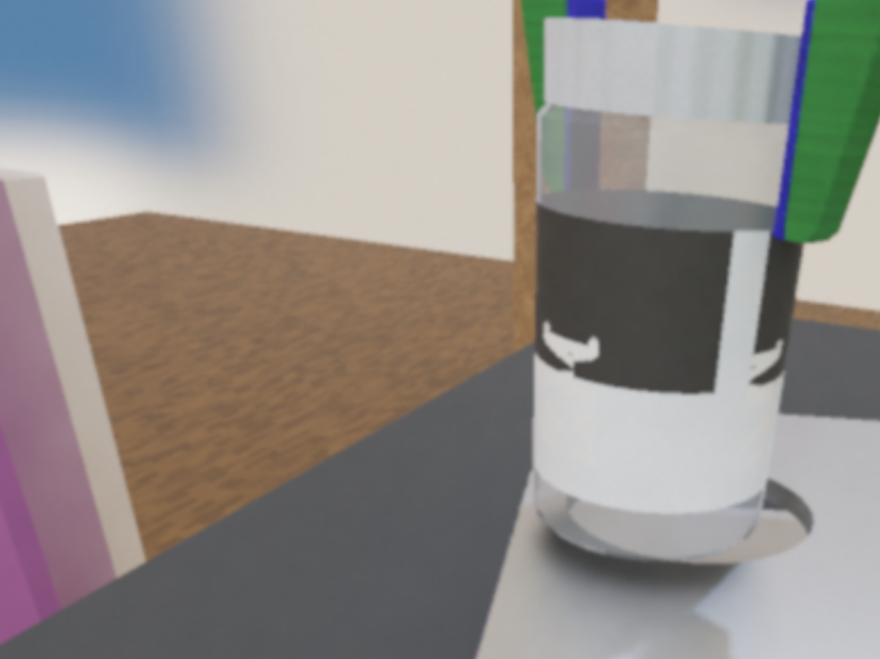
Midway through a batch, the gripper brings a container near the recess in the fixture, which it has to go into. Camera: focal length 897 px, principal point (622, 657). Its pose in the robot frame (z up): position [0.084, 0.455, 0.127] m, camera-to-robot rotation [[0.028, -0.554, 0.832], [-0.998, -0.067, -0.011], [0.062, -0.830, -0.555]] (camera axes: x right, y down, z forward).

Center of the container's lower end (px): (646, 512)
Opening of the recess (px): (689, 505)
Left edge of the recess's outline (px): (567, 493)
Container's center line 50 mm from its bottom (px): (666, 280)
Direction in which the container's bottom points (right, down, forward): [-0.06, 0.83, 0.55]
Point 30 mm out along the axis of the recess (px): (703, 380)
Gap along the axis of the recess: 2.8 mm
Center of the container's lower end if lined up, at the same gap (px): (690, 494)
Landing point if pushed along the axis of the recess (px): (645, 523)
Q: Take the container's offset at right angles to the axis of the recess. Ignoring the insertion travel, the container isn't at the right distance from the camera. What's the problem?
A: It's too close to the camera.
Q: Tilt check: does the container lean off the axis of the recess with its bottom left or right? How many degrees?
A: Left, 0.1°
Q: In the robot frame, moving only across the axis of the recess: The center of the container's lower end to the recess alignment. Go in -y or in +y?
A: -y
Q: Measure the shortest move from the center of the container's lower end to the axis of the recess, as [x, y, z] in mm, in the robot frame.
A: [12.2, -10.7, 0.0]
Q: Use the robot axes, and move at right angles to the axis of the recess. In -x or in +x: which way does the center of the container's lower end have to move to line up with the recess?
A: +x
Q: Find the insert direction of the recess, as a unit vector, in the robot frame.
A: [0.00, 0.00, -1.00]
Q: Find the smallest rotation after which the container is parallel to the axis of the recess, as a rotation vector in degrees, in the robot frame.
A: [0, 0, 0]
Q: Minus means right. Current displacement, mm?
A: 10.0 mm
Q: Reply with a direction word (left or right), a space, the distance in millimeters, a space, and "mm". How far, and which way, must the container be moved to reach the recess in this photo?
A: right 10.0 mm
